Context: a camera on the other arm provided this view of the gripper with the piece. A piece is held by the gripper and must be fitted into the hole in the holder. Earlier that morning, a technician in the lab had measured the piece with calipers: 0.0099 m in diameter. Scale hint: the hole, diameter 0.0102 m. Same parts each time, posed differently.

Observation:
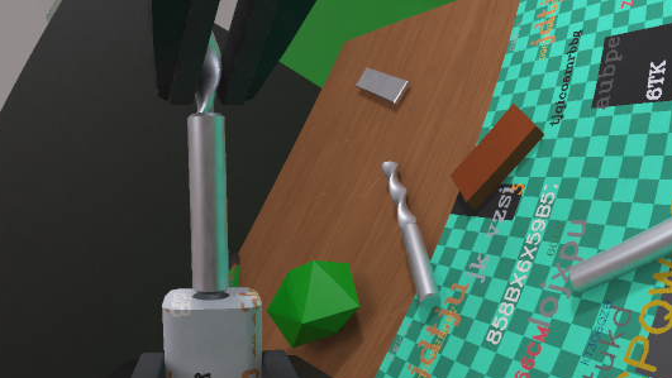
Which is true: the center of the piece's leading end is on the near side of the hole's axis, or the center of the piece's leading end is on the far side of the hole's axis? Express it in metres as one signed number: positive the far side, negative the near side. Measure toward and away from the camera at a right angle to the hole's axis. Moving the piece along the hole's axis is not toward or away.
0.000
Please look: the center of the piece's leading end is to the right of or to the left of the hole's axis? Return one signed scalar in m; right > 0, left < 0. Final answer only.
0.000
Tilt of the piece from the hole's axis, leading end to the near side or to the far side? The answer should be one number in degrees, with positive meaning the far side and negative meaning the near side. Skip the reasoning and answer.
-0.1
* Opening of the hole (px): [211, 295]

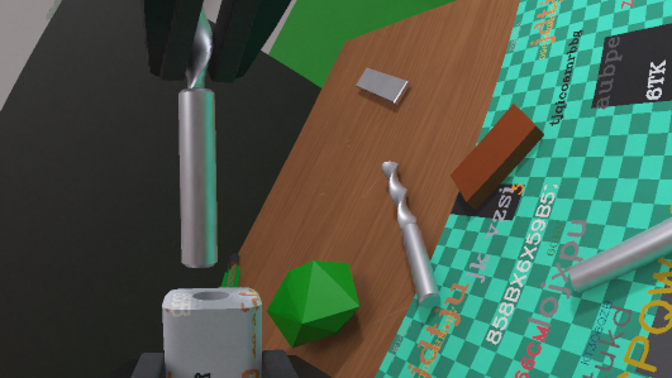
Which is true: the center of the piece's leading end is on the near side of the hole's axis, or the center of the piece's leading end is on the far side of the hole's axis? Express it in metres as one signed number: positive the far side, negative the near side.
+0.002
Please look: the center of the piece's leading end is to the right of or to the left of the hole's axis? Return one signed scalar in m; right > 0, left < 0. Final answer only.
-0.003
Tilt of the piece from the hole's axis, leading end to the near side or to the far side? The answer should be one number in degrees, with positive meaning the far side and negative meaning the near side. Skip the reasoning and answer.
-0.2
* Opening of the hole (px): [211, 295]

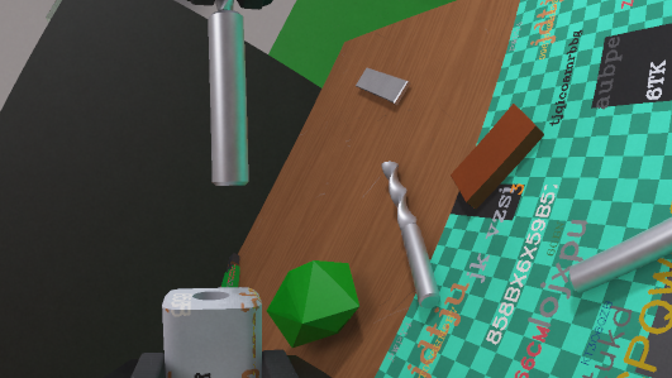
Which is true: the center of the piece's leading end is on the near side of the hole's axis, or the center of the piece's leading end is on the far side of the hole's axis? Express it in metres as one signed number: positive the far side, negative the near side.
+0.002
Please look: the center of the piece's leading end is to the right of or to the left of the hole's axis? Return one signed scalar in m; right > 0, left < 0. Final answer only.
+0.006
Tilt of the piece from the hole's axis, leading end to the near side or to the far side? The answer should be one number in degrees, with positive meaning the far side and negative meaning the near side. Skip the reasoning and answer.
-2.1
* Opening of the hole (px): [211, 295]

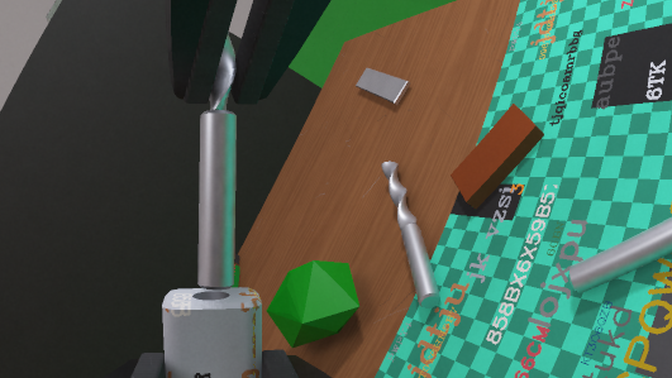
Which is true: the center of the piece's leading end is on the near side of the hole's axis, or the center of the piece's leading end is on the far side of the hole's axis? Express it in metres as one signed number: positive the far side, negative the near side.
+0.001
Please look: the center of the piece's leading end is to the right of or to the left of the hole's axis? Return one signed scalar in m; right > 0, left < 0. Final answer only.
+0.001
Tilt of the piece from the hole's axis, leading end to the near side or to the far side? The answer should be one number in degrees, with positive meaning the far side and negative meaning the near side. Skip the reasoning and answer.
-3.4
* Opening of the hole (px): [211, 295]

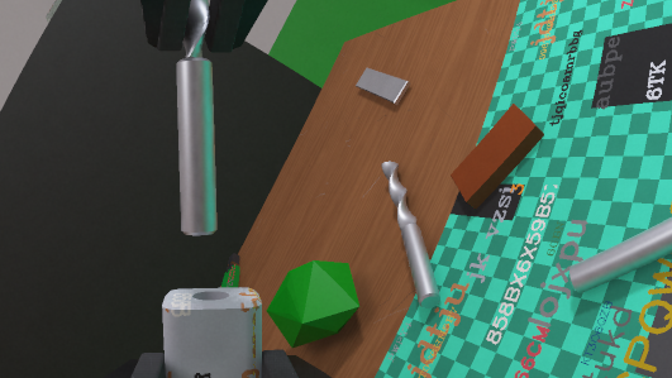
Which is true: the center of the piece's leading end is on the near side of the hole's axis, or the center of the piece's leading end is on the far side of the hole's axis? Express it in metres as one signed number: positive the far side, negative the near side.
+0.003
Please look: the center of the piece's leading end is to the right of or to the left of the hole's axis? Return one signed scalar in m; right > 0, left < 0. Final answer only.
-0.003
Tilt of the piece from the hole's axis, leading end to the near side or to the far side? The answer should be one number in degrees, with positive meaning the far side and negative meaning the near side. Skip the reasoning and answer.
0.0
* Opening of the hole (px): [211, 295]
